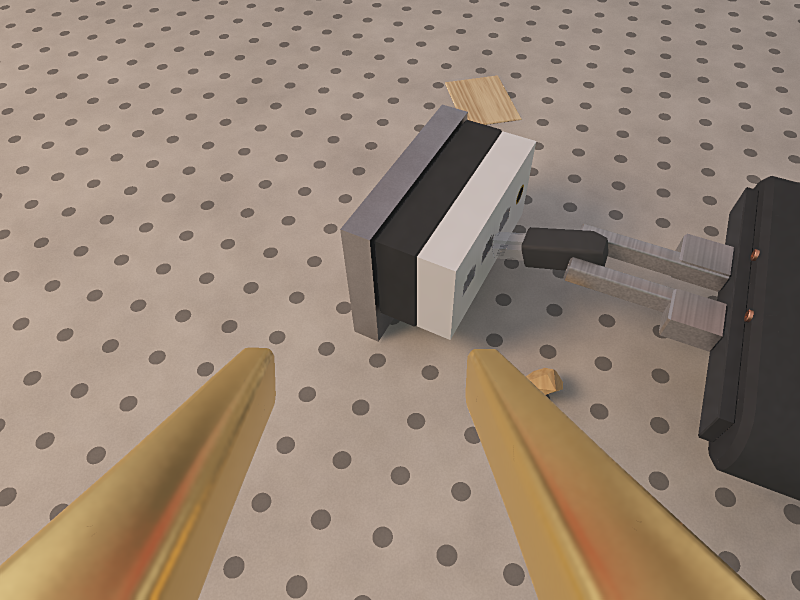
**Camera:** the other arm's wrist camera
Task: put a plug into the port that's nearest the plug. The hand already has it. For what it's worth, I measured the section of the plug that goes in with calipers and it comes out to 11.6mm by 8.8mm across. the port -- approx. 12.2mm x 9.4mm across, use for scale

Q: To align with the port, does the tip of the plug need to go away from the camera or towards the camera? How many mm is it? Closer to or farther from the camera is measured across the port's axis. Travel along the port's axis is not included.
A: Unclear from this view: probably between 6.0 mm towards and 5.0 mm away. I'd look again from closer, or from another side.

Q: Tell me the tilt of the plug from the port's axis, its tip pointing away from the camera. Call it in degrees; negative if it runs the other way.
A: +9.3

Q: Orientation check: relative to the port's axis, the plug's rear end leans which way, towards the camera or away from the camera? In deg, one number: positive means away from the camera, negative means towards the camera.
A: -9.3

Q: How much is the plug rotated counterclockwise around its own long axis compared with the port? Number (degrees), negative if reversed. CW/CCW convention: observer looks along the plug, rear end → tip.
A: +1.4

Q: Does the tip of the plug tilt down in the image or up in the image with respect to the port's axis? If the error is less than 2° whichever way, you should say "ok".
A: Down

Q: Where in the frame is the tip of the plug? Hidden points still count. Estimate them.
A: (496, 244)

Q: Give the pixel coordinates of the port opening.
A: (487, 249)

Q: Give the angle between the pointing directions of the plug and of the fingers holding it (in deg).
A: 19.0°

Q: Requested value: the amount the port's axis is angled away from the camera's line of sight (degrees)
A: 78.5°

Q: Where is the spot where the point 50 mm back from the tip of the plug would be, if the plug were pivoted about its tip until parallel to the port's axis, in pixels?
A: (598, 280)

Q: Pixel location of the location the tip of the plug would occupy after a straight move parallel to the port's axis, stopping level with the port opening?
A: (491, 242)

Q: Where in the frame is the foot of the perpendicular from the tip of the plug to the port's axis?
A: (493, 251)
